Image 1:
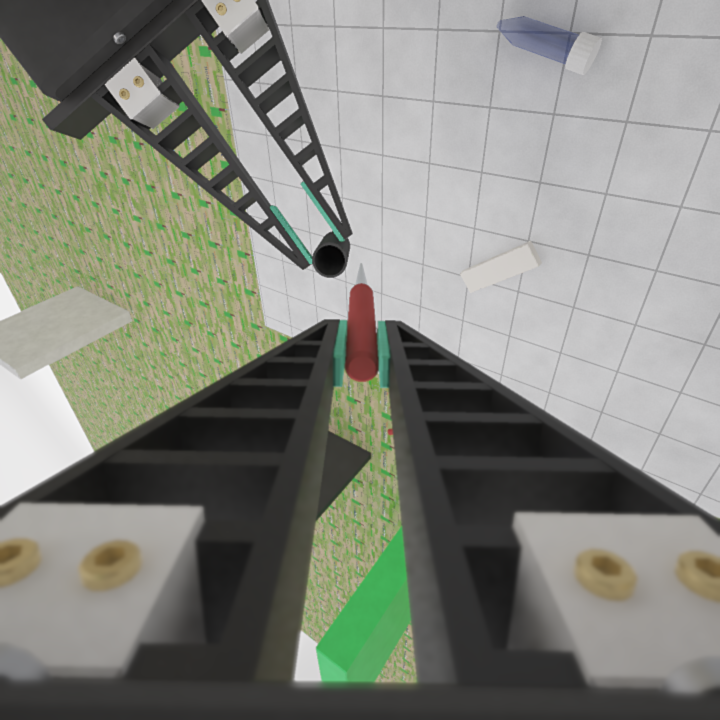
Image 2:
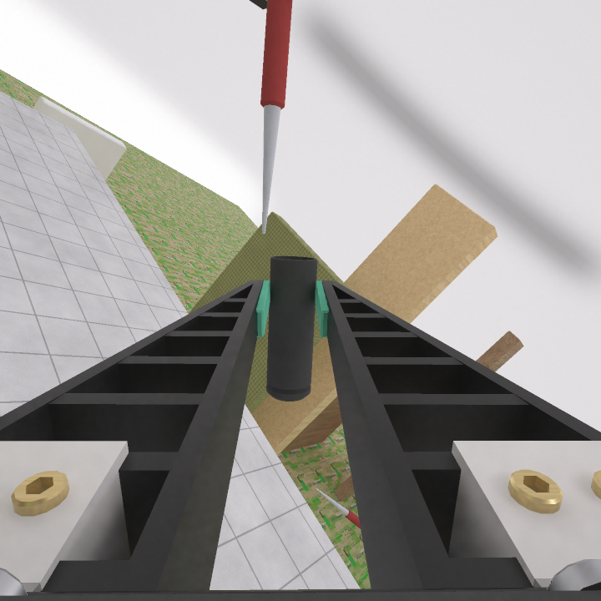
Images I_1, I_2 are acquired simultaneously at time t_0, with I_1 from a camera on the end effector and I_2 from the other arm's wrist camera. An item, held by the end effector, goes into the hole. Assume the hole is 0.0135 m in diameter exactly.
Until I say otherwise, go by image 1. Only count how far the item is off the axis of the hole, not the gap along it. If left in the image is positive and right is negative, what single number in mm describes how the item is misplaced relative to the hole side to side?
-14.0 mm

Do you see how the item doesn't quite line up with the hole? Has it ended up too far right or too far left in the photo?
It's ended up too far right.

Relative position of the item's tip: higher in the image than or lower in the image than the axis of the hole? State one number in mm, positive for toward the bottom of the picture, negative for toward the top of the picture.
0.3

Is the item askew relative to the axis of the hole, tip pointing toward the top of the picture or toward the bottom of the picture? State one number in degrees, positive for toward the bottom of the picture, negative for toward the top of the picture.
-4

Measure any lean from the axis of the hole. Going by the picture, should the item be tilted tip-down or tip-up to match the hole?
tip-down

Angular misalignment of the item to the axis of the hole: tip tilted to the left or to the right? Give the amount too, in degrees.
0 deg

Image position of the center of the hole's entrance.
(329, 260)

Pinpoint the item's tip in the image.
(361, 264)

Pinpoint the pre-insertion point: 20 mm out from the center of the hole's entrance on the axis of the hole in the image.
(326, 268)

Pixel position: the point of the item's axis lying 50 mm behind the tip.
(361, 300)

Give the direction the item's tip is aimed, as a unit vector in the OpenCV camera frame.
[0.00, -0.41, 0.91]

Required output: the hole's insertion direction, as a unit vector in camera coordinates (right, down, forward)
[0.01, -0.34, 0.94]

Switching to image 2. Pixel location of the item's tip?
(263, 233)

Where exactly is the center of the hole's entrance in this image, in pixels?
(294, 257)

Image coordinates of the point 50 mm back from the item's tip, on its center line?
(273, 86)

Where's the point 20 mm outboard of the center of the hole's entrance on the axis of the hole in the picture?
(296, 197)

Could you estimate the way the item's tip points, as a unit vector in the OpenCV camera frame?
[-0.08, 0.99, 0.10]

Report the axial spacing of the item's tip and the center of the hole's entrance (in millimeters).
7.5 mm

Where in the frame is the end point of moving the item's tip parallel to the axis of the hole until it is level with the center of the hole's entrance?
(262, 254)

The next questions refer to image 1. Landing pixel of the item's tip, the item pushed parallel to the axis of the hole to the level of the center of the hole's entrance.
(361, 261)

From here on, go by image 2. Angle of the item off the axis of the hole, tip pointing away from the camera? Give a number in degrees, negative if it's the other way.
-4

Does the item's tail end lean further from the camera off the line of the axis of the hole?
Yes
